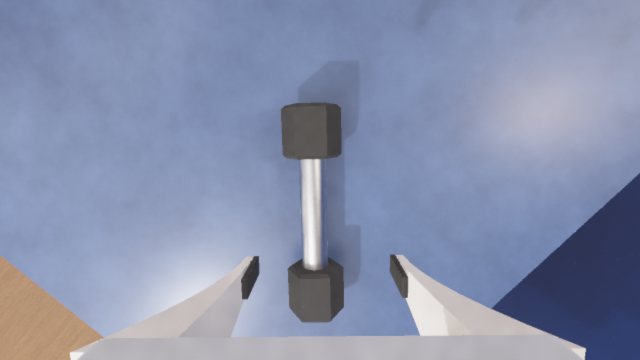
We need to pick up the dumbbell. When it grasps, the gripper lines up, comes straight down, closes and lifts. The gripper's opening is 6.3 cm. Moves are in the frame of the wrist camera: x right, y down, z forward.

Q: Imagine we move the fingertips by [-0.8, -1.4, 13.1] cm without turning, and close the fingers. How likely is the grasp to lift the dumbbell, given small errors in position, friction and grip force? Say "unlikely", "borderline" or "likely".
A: borderline

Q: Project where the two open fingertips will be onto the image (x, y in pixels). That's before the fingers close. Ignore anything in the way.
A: [278, 210] and [348, 209]

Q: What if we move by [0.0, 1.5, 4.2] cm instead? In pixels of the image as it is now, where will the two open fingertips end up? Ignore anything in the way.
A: [272, 271] and [374, 270]

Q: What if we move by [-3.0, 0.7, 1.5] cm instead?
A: [209, 269] and [327, 268]

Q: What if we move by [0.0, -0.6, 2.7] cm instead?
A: [268, 241] and [379, 240]

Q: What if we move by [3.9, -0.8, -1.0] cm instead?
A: [341, 252] and [480, 251]

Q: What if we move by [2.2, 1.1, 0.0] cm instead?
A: [304, 286] and [434, 285]

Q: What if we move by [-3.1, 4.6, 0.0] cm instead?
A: [196, 359] and [326, 358]

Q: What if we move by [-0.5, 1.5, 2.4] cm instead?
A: [258, 278] and [370, 277]

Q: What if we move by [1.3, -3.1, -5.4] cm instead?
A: [267, 212] and [468, 209]
